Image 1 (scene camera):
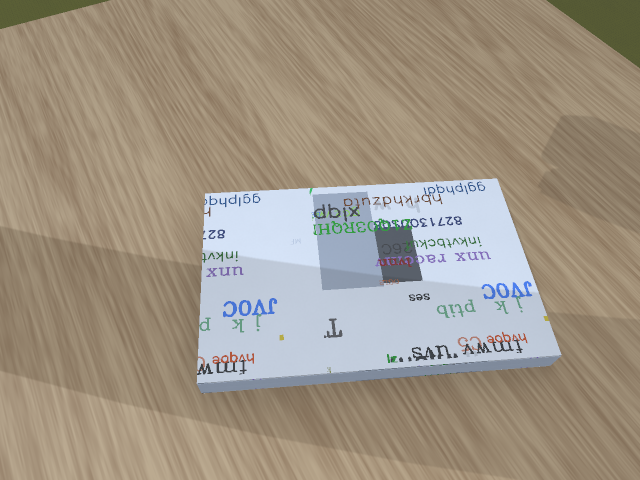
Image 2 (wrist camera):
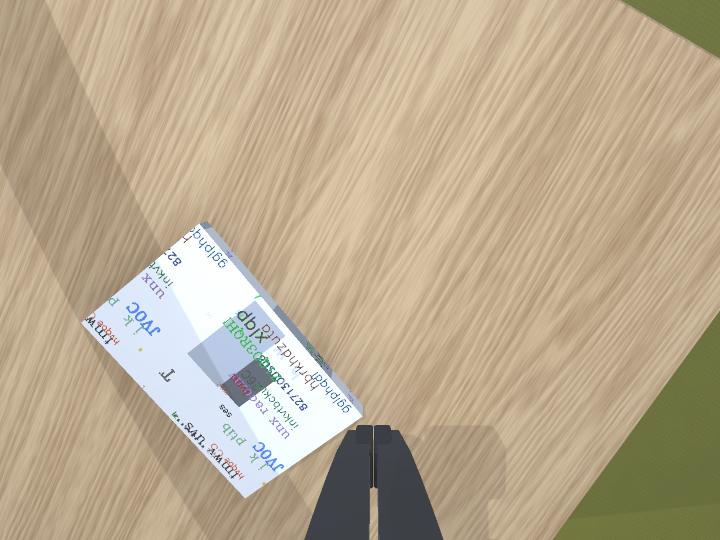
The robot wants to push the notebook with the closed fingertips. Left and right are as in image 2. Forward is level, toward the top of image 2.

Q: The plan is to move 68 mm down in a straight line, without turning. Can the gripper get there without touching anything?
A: Yes.
